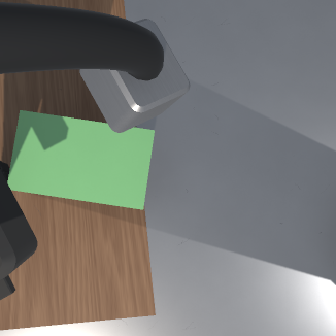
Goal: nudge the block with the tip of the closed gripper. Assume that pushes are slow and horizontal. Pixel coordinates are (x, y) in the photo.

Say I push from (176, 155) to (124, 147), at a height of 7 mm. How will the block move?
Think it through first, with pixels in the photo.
In the photo, it goes mostly left.
The center of mass is at (83, 164).
The push's line passes above the center of mass.
Pushing left, above the center of mass, turns it counterclockwise.
Answer: It slides, and turns counterclockwise by about 15° (seen from above).
